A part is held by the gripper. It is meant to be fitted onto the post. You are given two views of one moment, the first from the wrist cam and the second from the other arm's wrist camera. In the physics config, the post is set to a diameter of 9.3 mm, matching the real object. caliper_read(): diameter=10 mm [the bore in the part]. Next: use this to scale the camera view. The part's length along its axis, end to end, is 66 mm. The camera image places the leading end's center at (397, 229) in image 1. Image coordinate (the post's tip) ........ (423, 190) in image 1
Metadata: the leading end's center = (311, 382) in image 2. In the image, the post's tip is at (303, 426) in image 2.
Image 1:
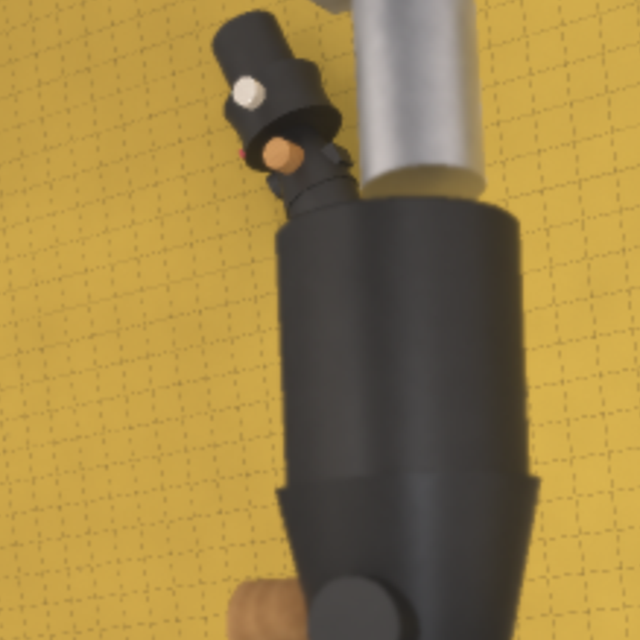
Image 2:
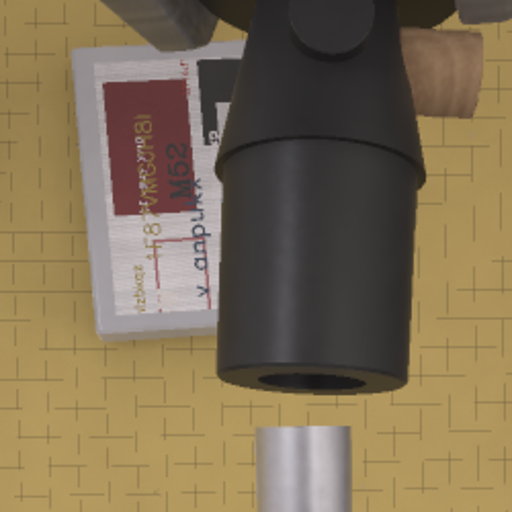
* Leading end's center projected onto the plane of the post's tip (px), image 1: (394, 175)
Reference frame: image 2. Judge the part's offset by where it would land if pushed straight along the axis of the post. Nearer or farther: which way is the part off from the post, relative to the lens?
Nearer
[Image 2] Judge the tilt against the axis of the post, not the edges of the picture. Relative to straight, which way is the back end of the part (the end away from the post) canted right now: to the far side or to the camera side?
Far side
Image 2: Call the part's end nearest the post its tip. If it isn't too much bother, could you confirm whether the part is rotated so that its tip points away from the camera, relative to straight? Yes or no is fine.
No
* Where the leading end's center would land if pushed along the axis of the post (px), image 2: (312, 426)
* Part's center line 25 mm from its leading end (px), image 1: (411, 575)
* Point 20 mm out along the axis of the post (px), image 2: (300, 207)
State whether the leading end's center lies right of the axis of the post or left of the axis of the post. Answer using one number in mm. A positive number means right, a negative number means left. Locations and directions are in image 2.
0.9
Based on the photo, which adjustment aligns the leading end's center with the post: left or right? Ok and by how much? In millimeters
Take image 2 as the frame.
Left, 0.9 mm
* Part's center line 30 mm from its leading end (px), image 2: (325, 46)
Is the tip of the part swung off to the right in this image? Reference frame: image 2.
No.
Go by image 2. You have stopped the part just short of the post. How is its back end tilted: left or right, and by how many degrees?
Right, 3.1°
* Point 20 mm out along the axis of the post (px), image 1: (438, 454)
